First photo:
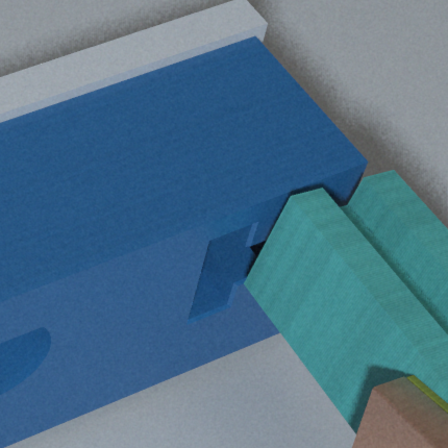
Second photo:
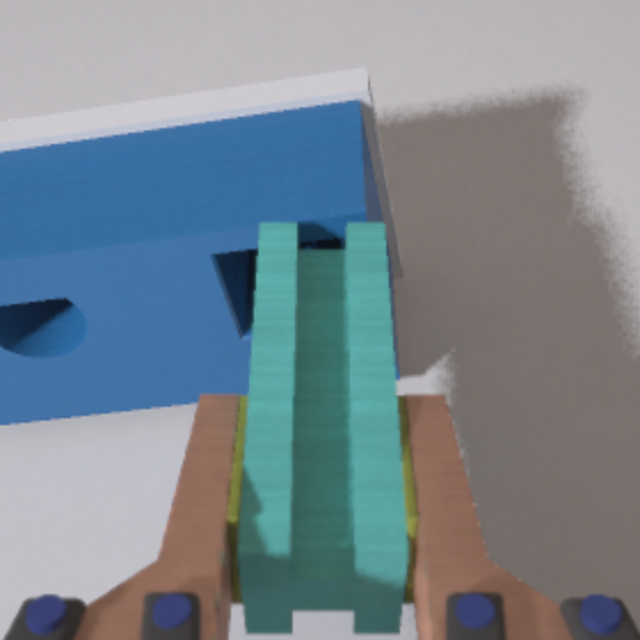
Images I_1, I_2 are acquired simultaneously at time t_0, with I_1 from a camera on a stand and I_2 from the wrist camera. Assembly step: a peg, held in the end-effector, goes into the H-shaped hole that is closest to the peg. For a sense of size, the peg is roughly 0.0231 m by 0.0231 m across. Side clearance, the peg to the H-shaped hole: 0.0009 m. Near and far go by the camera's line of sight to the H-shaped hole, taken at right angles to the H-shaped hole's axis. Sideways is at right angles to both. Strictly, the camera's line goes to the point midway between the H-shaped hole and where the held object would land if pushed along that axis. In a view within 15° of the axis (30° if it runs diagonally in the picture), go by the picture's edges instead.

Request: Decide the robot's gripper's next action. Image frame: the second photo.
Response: Roll the peg 10.4° anticlockwise, as seen from its back end. Shift the peg 6.5 mm to the left and 10.4 mm away from the viewer. Then guide it straight in.

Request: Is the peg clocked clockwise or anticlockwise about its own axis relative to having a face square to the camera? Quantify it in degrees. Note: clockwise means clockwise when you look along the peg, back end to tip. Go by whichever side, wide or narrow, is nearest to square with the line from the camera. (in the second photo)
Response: clockwise, 0.2°
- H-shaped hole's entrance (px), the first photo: (258, 261)
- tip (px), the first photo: (317, 227)
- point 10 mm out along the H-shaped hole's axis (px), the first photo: (288, 301)
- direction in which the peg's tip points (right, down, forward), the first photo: [-0.42, -0.73, 0.54]
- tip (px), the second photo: (322, 267)
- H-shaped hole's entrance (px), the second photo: (289, 291)
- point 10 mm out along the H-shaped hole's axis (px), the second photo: (287, 329)
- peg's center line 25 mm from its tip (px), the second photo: (322, 370)
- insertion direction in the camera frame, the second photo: [0.00, -0.64, 0.77]
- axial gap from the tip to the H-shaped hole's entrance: 3.1 mm
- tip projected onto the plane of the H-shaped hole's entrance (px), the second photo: (322, 255)
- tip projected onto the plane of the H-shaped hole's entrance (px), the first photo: (307, 215)
